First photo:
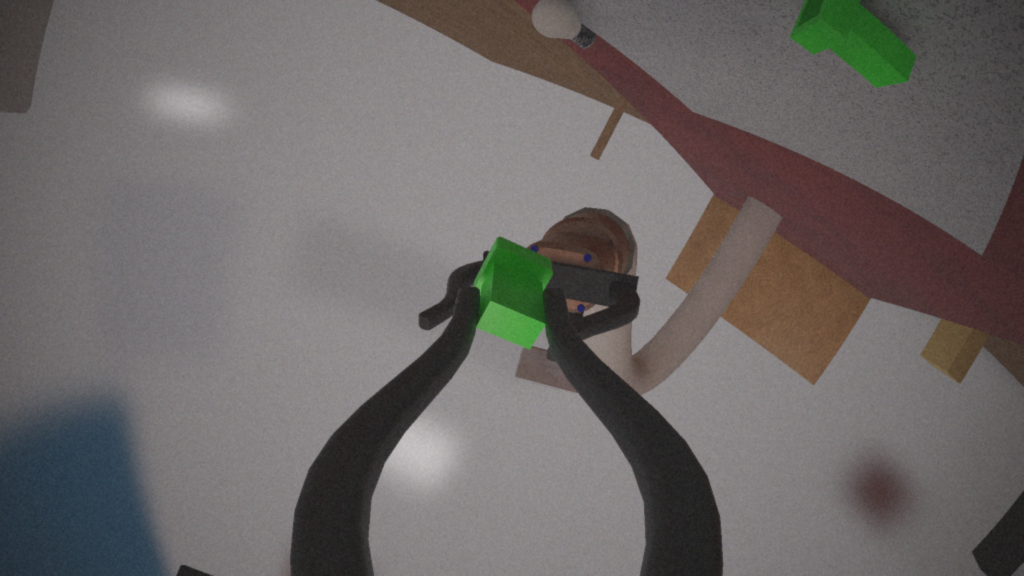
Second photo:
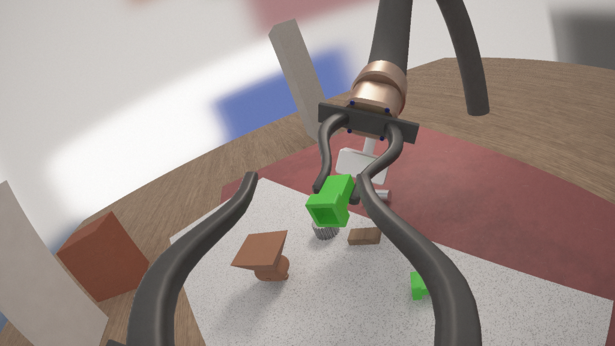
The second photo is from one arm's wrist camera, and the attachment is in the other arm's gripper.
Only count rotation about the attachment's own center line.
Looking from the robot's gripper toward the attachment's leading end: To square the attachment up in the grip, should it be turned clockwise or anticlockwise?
anticlockwise

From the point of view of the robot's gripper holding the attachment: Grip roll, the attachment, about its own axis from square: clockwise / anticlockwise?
clockwise

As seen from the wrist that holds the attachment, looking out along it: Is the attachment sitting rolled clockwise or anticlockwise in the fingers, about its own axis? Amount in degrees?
clockwise, 25.3°

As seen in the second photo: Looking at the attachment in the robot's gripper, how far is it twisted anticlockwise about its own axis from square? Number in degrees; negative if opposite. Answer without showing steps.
25.3
